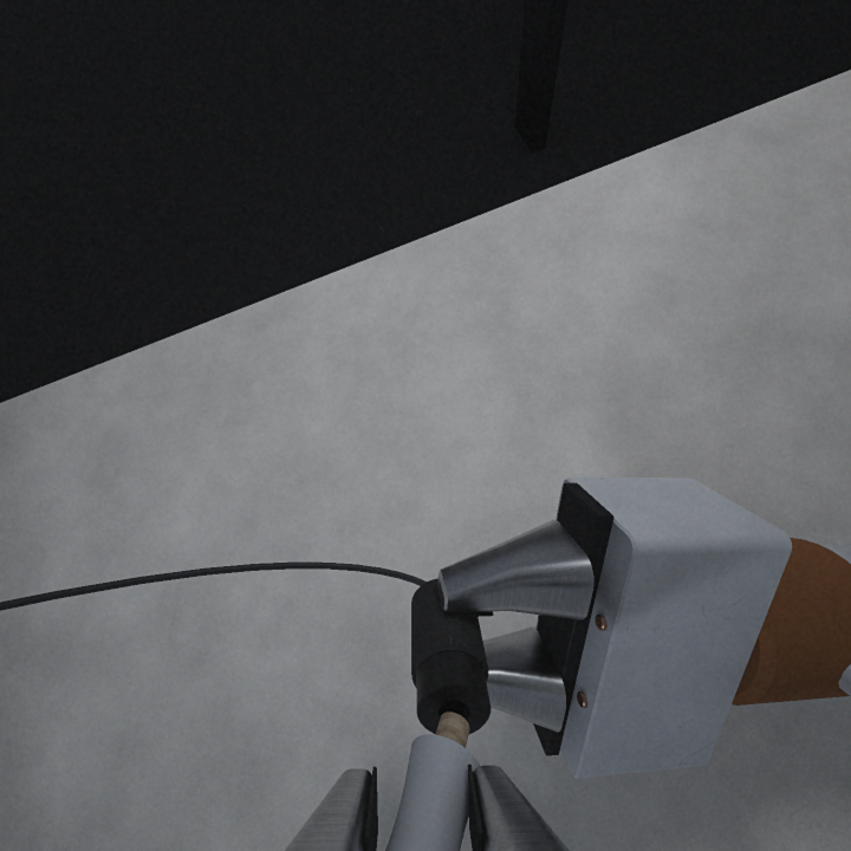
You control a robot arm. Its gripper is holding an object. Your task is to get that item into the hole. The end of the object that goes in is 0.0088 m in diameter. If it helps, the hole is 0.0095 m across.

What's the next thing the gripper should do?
Swing the object's rear end 20 deg right, pivoting on its tip. Then push it straight in.
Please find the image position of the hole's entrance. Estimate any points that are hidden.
(454, 712)
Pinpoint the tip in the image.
(455, 722)
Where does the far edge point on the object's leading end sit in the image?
(456, 732)
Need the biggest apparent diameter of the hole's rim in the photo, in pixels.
32
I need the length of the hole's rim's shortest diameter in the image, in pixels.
23
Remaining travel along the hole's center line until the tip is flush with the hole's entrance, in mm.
3.0 mm
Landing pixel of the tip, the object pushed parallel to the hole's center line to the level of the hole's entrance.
(454, 712)
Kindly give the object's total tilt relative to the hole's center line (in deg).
20
